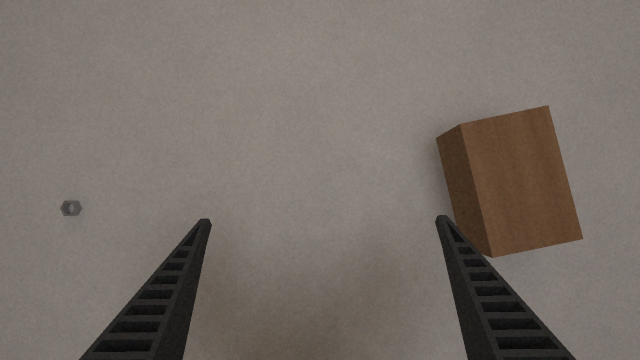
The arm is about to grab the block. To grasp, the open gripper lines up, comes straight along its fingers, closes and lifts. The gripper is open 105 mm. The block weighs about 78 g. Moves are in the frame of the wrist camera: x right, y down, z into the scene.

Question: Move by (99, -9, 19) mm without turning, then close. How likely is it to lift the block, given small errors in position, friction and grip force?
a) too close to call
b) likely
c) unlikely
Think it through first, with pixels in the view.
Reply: Open fingertips: (411, 200) and (615, 197)
Their height above the table: 36 mm
Way in: clear.
The fingers overlap it by 7 mm from their tips.
Width at the pads: 47 mm
Once gripped, the pads press on it about 10° from head-on.
Weight: about 78 g
Center of mass: (501, 182)
The pads can hold that.
Answer: b

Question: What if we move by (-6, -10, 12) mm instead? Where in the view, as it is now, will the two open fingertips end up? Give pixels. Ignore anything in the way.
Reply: (205, 198) and (415, 195)

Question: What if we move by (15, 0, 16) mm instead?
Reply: (250, 218) and (454, 215)
